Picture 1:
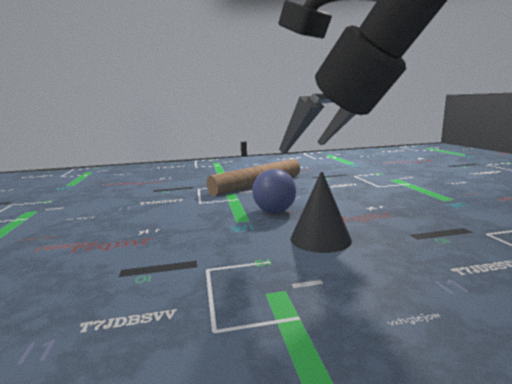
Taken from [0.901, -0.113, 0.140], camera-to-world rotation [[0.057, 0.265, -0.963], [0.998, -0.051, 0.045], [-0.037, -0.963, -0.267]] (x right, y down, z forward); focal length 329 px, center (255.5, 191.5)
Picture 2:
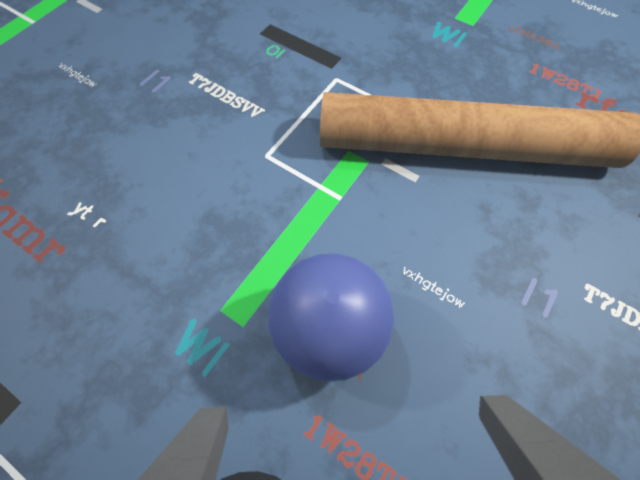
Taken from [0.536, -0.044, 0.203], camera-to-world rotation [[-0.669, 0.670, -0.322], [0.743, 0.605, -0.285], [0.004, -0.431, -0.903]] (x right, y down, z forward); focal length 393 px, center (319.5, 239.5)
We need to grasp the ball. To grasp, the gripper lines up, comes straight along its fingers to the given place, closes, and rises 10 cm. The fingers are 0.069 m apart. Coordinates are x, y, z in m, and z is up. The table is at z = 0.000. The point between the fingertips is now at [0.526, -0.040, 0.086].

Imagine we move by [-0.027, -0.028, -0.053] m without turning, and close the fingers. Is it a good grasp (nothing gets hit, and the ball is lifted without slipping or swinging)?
Yes.
